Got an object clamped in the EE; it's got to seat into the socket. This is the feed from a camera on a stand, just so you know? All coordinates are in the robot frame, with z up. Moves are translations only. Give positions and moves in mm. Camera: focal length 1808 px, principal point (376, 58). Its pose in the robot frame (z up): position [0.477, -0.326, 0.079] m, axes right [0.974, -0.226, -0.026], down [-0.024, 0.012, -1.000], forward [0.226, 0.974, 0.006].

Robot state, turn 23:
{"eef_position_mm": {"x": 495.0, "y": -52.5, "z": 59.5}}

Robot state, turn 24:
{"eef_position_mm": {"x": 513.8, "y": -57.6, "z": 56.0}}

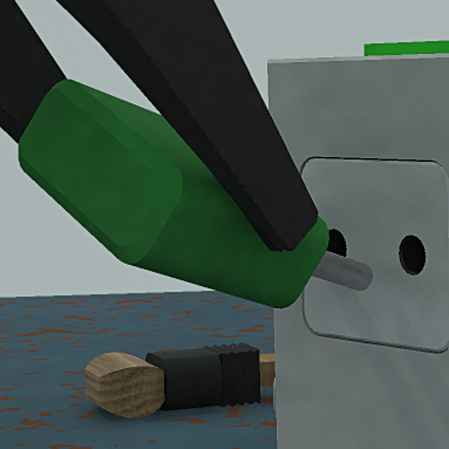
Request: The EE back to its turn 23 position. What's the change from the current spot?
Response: {"x": -18.8, "y": 5.1, "z": 3.5}
